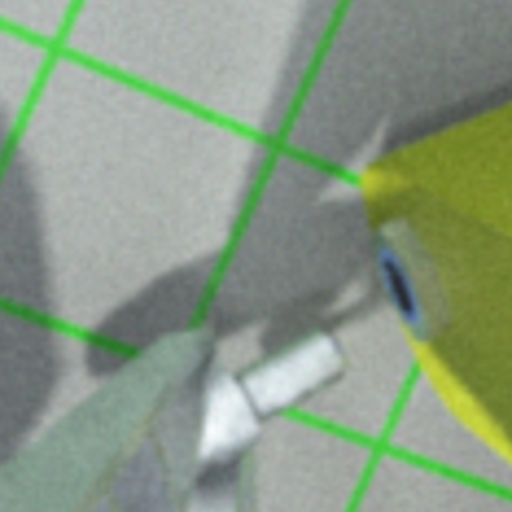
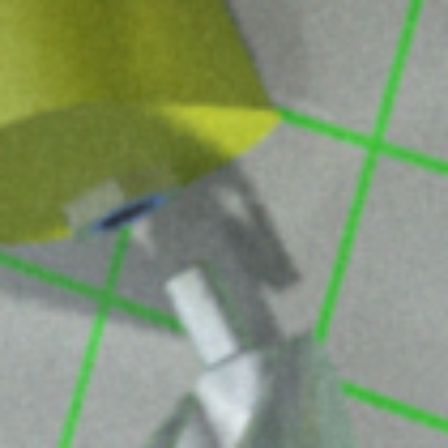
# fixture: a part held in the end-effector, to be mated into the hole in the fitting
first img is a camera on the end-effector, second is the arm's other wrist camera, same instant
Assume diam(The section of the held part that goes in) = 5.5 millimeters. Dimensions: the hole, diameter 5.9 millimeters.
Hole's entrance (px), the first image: [398, 286]
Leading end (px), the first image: [336, 349]
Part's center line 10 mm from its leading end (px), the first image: [247, 398]
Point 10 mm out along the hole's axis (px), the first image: [306, 327]
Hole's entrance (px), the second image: [127, 214]
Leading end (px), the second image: [187, 269]
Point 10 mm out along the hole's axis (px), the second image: [167, 304]
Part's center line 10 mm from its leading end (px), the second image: [230, 359]
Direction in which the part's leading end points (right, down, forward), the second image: [-0.46, -0.84, 0.28]
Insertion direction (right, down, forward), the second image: [-0.44, -0.88, 0.19]
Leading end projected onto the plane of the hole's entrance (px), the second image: [155, 198]
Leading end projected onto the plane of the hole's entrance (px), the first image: [408, 317]

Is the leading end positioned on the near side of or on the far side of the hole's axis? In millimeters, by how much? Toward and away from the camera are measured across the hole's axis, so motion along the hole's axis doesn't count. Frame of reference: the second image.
Near side, 1 mm

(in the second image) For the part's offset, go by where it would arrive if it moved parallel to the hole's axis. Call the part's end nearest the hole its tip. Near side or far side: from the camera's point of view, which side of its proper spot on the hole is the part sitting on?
Near side

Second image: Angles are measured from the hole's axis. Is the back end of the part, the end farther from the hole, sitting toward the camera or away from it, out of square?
Toward the camera

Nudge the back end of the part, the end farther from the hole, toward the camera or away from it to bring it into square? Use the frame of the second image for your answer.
Away from it
